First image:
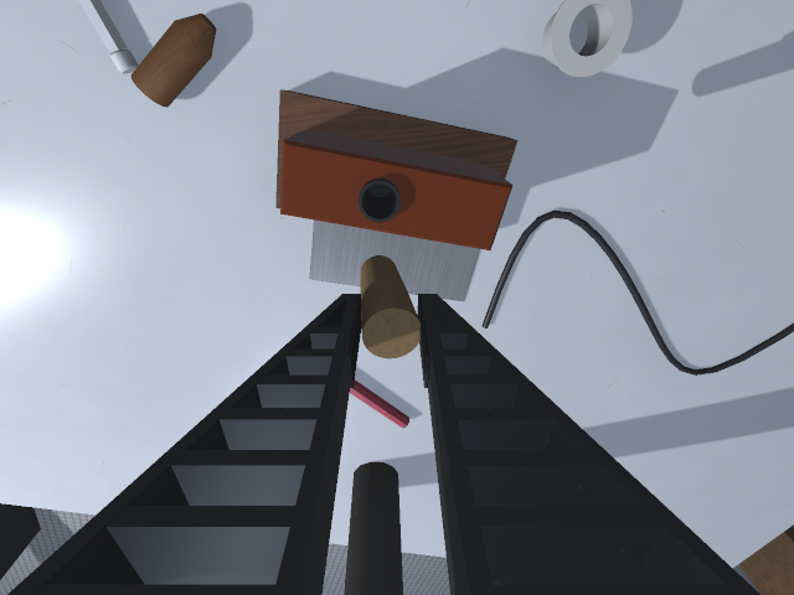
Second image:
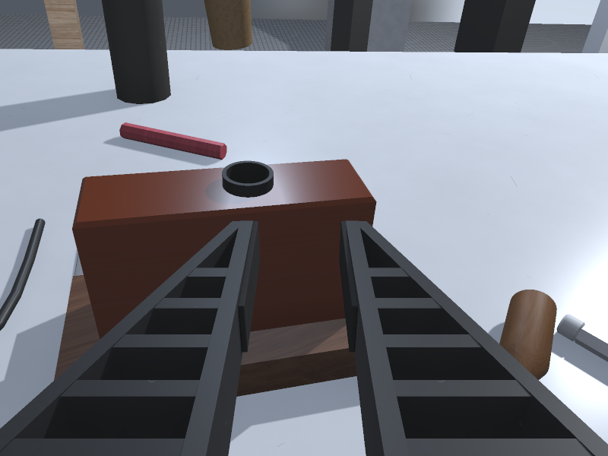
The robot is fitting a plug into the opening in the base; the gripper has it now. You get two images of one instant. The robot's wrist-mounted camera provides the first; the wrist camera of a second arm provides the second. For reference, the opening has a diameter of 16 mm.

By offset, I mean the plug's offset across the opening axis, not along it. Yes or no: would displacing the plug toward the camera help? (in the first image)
Yes
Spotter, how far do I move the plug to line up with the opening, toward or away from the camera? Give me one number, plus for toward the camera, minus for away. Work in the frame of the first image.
+15.3 mm
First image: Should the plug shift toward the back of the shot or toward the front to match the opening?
Toward the front
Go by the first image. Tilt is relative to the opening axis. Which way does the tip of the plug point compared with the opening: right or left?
Left
